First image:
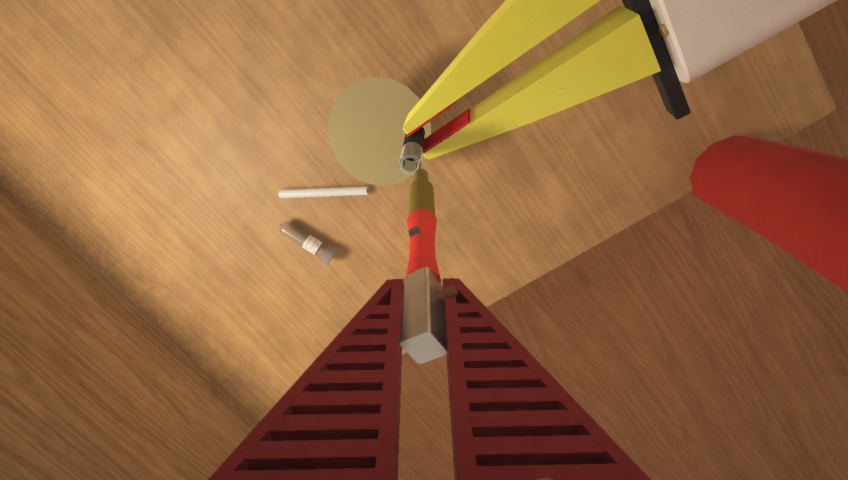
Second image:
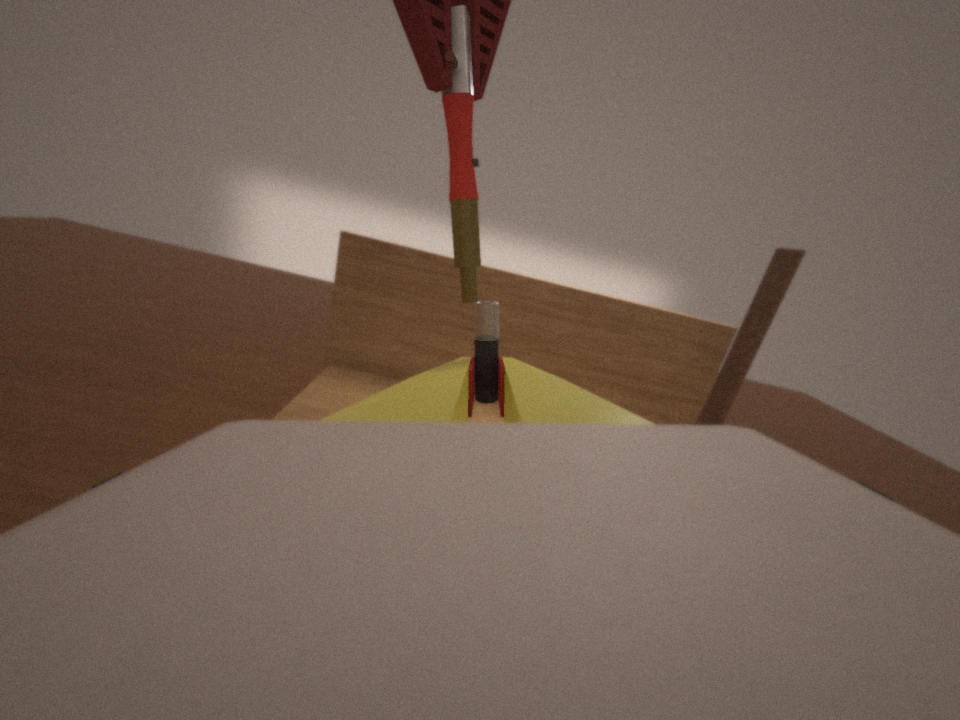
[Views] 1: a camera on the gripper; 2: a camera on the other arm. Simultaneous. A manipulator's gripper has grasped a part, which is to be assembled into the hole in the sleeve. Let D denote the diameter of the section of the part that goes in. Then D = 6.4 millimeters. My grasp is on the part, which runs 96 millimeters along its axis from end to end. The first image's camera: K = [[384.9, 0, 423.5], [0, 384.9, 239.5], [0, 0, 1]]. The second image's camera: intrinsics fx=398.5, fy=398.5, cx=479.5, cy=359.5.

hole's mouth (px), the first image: [410, 165]
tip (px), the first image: [421, 174]
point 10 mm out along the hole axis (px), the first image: [408, 175]
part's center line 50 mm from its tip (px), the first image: [422, 240]
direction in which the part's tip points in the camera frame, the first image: [-0.01, -0.60, 0.80]
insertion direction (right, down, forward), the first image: [0.04, -0.59, 0.81]
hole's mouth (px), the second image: [486, 302]
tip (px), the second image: [469, 302]
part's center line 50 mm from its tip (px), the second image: [461, 165]
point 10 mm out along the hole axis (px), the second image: [486, 277]
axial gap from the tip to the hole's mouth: 0.3 mm
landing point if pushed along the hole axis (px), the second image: [469, 302]
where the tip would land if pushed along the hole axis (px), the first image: [421, 174]

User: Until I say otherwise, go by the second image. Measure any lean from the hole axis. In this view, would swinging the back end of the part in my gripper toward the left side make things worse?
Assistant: Yes

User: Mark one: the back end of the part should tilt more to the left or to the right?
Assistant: right

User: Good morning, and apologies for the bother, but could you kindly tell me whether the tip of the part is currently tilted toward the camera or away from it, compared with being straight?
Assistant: Away

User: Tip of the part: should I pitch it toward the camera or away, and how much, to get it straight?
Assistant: Toward, 2°

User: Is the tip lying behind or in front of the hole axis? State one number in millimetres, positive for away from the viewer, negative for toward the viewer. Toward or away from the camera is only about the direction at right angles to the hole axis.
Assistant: -1.1

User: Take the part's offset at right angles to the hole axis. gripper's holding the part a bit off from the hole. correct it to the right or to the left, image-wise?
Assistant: to the right
